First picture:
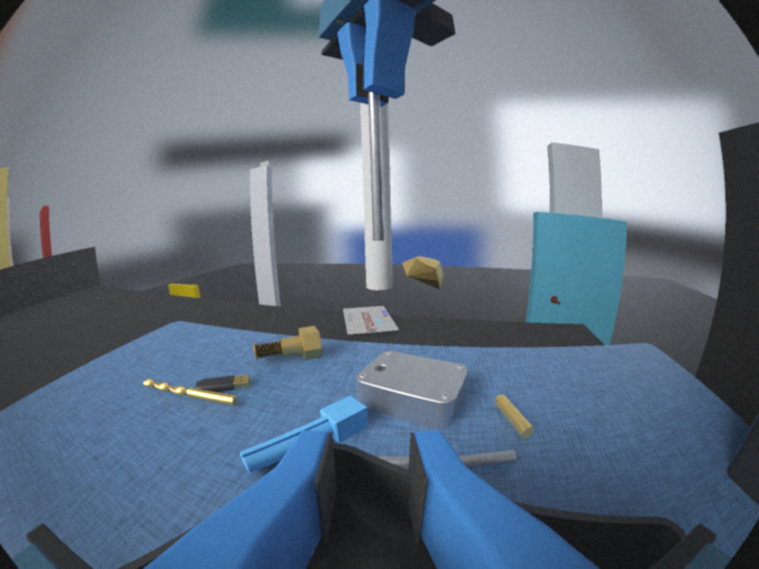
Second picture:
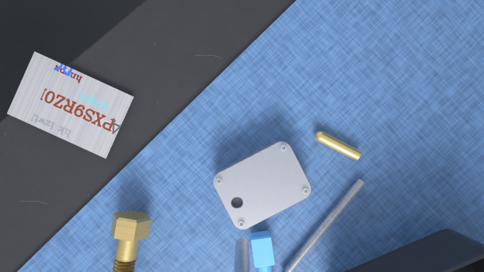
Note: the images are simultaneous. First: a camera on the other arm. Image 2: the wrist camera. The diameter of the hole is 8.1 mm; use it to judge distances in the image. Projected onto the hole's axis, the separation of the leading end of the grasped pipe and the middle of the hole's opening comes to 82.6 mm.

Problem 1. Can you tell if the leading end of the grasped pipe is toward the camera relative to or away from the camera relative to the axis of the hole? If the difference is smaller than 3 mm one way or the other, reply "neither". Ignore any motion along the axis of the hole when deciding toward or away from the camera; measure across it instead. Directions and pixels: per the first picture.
Toward
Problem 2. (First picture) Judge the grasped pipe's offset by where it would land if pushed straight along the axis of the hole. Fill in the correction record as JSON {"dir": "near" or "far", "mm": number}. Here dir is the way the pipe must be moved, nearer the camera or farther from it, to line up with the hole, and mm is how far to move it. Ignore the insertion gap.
{"dir": "far", "mm": 4.2}
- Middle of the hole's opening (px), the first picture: [380, 367]
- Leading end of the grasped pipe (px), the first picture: [378, 240]
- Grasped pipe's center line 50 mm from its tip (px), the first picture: [375, 153]
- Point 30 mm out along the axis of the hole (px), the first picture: [379, 325]
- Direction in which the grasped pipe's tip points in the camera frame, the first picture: [0.03, 0.97, 0.24]
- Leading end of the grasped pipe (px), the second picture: [242, 244]
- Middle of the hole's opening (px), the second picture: [237, 202]
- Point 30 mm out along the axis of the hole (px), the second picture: [236, 213]
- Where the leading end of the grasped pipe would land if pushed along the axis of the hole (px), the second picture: [242, 205]
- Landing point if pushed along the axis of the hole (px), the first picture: [381, 370]
